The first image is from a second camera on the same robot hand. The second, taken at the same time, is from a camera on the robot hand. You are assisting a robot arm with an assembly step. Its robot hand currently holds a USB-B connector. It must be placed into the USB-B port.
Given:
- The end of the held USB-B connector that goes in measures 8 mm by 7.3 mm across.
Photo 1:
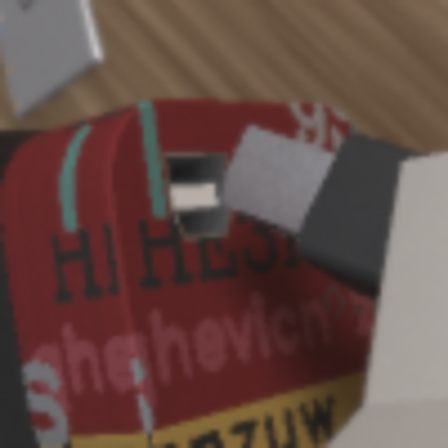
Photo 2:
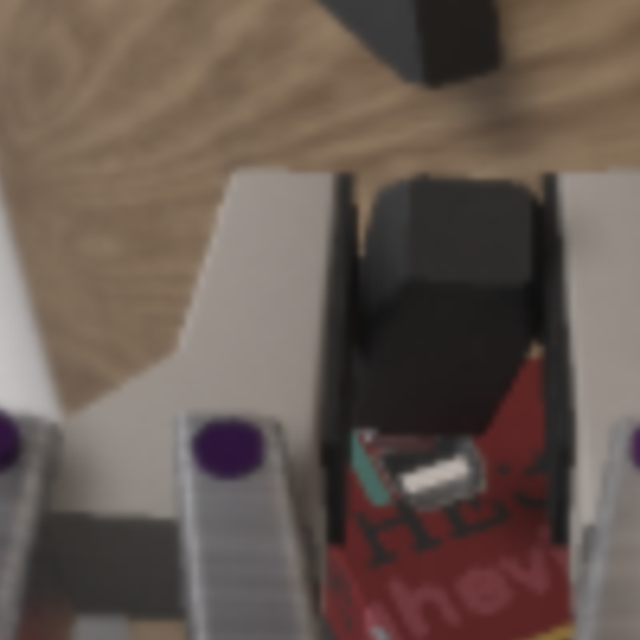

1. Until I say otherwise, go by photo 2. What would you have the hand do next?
Swing the USB-B connector's back end 7° to the left and 24° away from the viewer, pivoting on its tip. Turn it 24° anticlockwise, as seen from its back end. Move the USB-B connector 3.1 mm to the right and 1.1 mm away from the viewer. Then guide it straight in.
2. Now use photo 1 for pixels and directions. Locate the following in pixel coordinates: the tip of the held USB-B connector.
[253, 177]
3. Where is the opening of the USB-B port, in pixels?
[200, 194]
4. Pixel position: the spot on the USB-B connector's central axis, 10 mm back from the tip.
[334, 207]
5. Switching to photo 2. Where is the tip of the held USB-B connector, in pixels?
[400, 412]
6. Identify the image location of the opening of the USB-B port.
[435, 469]
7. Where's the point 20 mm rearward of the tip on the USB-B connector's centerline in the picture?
[427, 341]
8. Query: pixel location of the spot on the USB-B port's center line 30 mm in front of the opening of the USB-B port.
[433, 246]
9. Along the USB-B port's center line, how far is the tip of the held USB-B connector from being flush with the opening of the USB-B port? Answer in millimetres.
9.9 mm
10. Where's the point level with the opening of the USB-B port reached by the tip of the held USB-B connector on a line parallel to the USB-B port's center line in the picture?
[402, 479]
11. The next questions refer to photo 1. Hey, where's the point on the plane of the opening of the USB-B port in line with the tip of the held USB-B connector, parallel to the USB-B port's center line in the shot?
[177, 194]
